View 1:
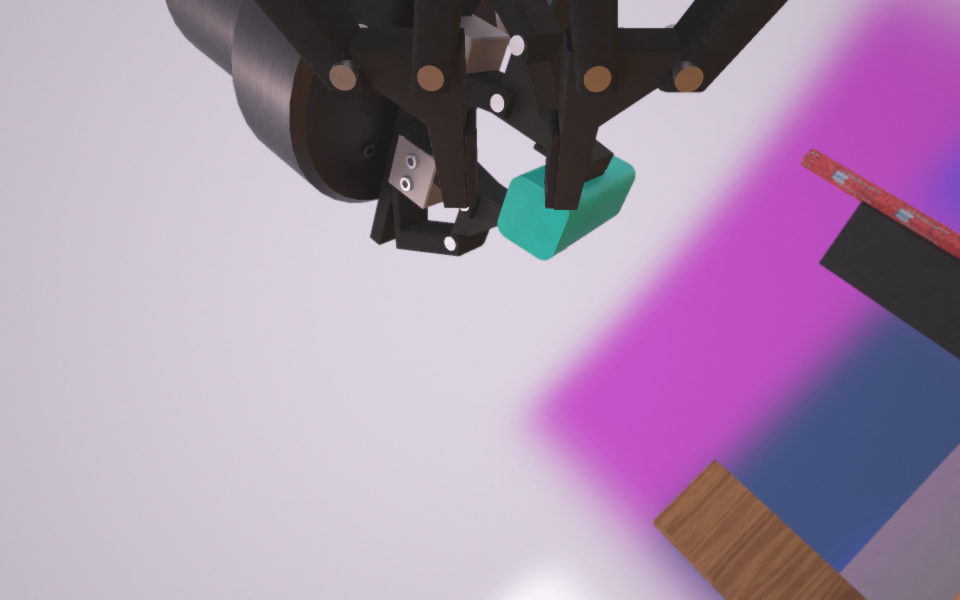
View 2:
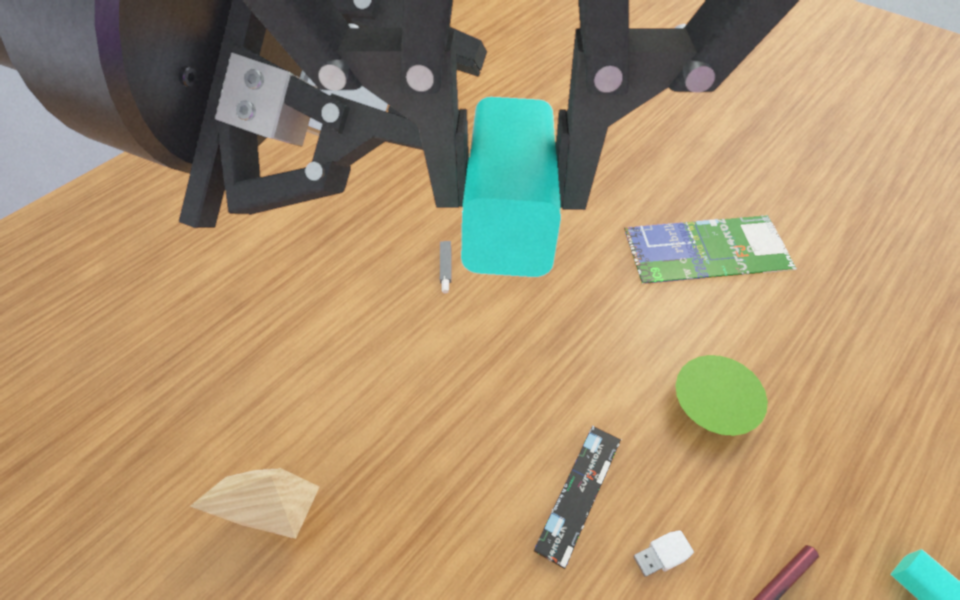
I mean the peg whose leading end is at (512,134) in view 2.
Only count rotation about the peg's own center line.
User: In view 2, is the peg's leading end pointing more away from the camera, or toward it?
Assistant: Away

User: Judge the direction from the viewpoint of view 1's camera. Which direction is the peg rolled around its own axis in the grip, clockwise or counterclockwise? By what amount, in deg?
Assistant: Counterclockwise, 3 degrees

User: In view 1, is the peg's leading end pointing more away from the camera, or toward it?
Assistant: Toward
